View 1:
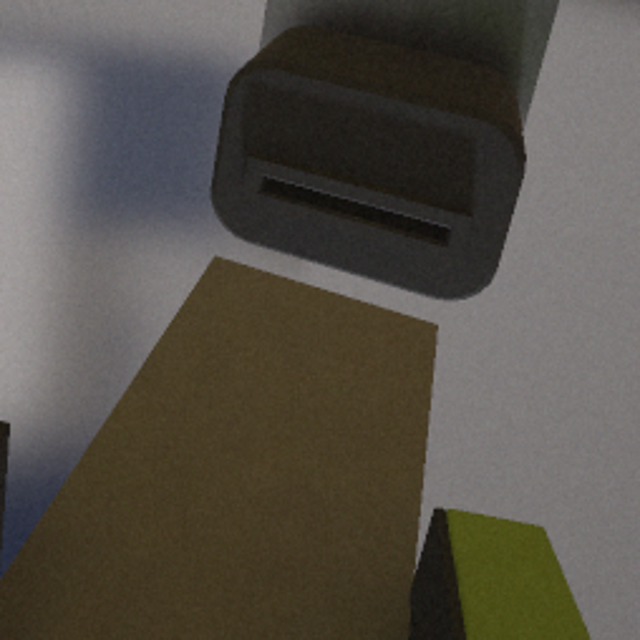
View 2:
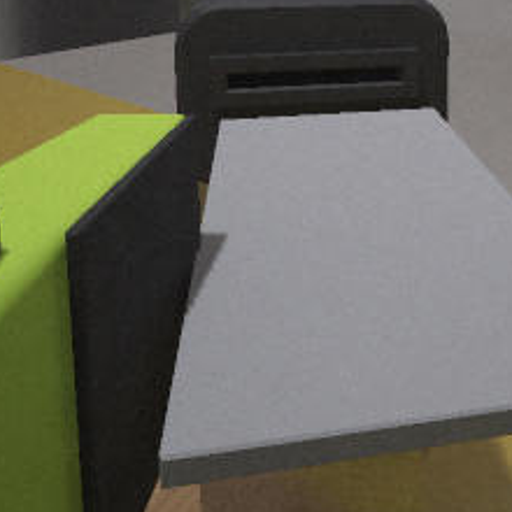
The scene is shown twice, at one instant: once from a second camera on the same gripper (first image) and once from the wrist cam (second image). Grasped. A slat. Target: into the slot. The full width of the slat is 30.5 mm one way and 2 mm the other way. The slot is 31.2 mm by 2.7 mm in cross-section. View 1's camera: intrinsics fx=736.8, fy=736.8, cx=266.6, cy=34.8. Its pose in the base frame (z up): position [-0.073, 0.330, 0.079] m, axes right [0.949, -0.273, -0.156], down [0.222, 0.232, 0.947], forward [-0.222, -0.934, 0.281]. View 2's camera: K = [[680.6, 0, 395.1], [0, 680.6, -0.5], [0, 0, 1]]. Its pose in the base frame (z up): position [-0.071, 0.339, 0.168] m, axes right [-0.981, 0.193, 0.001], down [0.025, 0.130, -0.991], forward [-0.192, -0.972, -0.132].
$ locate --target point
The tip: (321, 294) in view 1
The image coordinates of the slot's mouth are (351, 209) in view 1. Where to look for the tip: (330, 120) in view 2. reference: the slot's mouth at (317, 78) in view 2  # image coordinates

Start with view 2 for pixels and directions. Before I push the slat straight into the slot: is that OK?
Yes. It's lined up and straight, so guide it straight in.
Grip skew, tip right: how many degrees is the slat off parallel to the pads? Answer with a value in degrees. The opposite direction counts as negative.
-11
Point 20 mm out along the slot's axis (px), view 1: (327, 275)
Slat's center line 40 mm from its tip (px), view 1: (221, 568)
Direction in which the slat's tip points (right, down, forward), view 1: [0.27, -0.23, 0.93]
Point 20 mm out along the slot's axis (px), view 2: (328, 110)
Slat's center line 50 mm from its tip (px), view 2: (400, 326)
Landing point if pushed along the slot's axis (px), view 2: (316, 78)
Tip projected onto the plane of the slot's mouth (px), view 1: (352, 210)
